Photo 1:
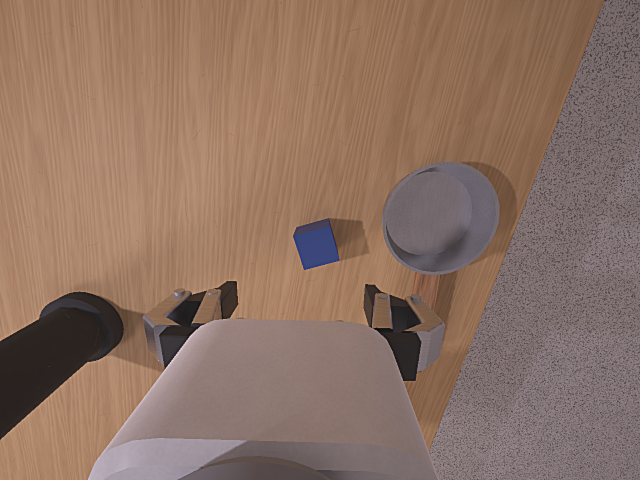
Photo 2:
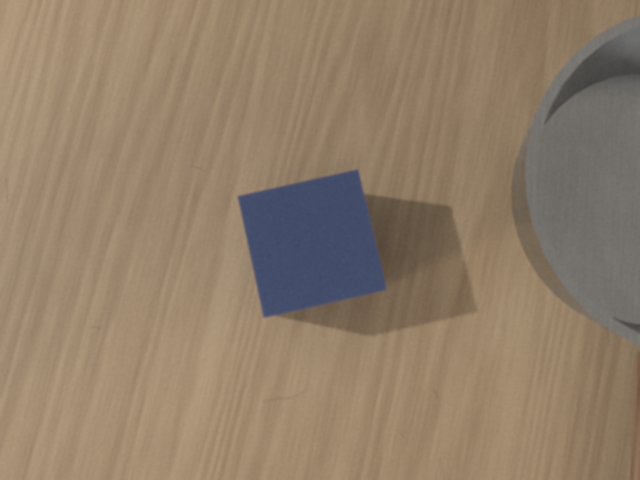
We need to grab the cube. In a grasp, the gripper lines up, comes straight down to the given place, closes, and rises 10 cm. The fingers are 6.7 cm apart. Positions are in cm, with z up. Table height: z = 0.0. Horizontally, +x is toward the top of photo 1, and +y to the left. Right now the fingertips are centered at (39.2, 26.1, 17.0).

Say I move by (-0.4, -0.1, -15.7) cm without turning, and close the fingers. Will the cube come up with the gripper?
Yes.

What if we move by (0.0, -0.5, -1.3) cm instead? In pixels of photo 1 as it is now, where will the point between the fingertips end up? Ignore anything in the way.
(310, 284)

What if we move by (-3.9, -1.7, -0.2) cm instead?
(331, 355)

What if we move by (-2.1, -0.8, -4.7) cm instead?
(317, 290)

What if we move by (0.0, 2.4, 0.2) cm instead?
(255, 295)
